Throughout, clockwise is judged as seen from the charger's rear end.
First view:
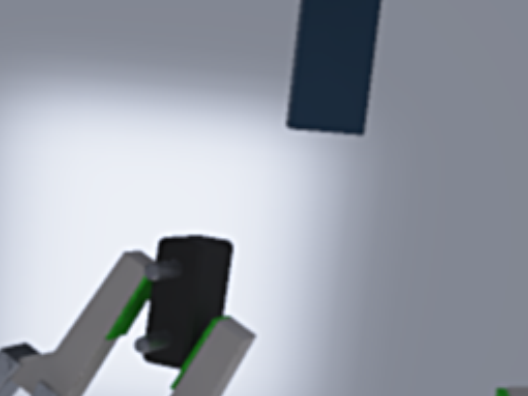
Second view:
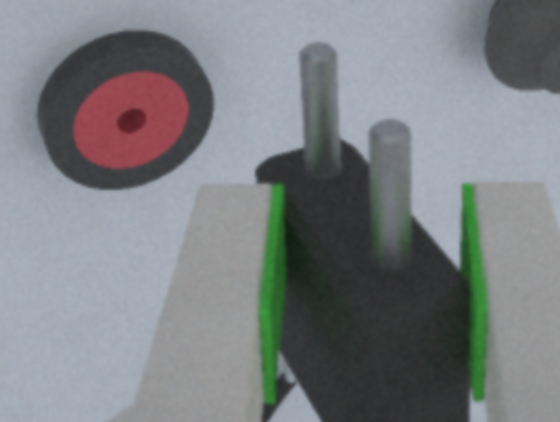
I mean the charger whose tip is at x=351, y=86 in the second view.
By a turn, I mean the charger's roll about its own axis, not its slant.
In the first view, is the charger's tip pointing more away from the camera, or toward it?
Toward
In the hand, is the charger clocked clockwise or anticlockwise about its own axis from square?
Clockwise
